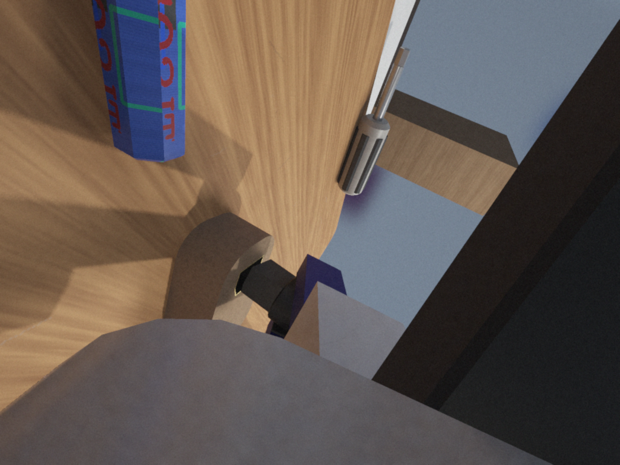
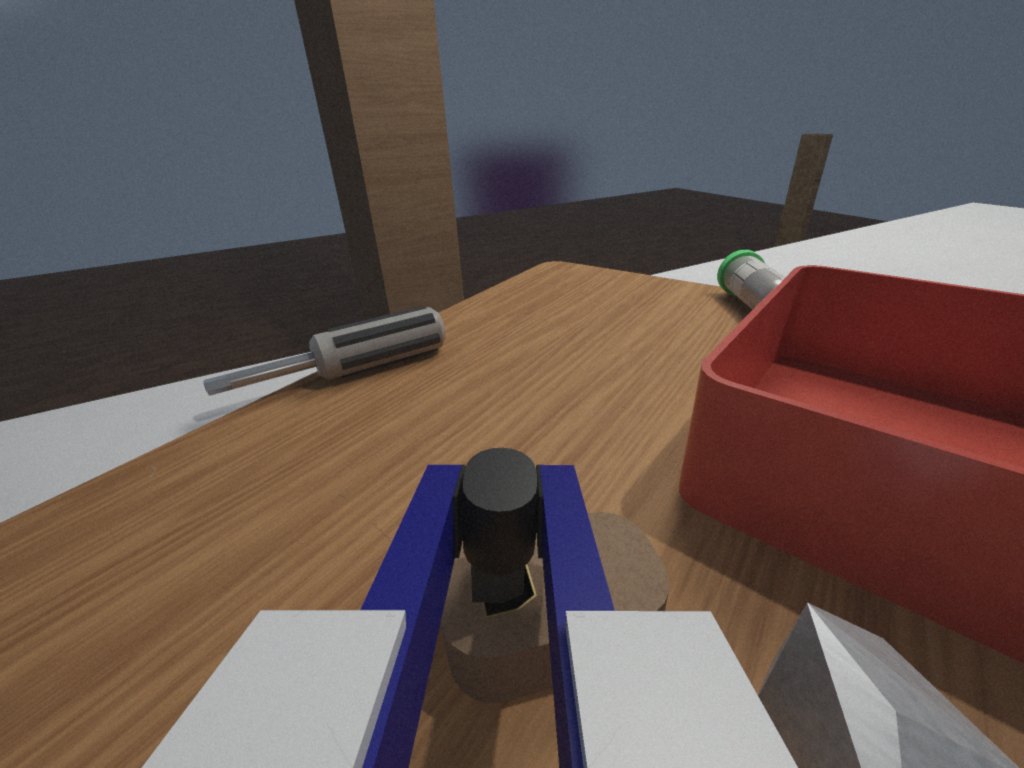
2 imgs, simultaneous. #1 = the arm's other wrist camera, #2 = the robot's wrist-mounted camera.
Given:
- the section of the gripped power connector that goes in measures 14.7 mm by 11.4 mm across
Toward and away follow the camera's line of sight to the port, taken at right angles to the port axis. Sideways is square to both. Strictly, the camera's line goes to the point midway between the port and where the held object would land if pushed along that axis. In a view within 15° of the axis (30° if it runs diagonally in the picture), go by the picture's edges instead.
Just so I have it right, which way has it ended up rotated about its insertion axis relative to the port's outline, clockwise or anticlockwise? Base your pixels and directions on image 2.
Clockwise
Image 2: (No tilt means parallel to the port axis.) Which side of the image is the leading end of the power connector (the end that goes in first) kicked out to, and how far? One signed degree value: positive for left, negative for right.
4°
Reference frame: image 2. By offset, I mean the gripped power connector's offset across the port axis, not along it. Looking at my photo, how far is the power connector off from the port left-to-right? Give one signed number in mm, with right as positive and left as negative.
-1 mm
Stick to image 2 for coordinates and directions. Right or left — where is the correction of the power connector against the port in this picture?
Right
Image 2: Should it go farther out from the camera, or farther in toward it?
Farther in toward the camera, 1 mm.
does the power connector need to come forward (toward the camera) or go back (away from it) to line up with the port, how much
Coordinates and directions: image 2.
forward, 1 mm
